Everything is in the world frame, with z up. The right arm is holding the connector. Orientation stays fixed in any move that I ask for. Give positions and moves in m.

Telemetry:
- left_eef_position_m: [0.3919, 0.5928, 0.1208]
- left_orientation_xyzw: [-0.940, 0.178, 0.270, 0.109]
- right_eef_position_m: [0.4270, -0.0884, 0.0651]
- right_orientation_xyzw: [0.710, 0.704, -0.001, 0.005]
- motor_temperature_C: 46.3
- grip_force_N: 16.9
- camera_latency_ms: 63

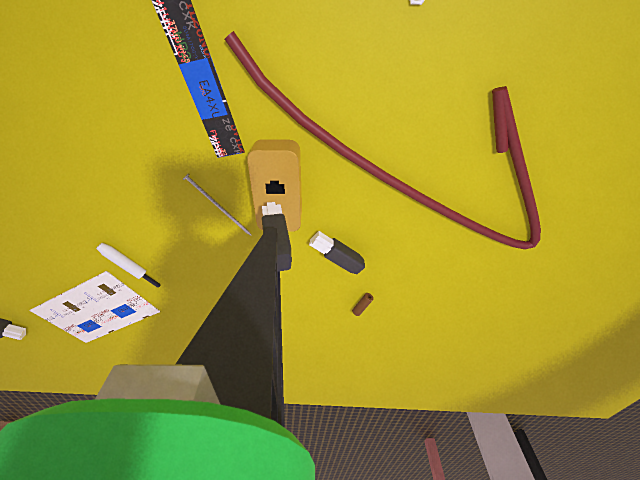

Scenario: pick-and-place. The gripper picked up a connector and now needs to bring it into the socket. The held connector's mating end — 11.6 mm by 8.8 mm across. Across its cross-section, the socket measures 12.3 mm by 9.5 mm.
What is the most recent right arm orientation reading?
[0.710, 0.704, -0.001, 0.005]
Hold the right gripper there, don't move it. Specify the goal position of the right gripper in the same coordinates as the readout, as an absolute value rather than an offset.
[0.4270, -0.0884, 0.0651]
